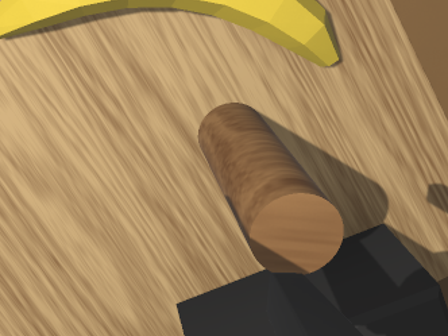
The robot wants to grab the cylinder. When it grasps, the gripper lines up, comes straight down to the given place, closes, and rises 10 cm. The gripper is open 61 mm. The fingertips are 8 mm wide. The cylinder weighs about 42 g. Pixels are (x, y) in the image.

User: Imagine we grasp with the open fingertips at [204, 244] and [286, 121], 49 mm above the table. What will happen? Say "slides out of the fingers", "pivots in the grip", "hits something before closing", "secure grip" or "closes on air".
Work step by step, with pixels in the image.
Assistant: Way in: clear.
The fingers overlap it by 38 mm from their tips.
Width at the pads: 31 mm
Once gripped, the pads press on it about 10° from head-on.
Weight: about 42 g
Center of mass: [258, 176], 6 mm horizontally from the middle of where it's gripped
The pads can hold that.
Answer: secure grip
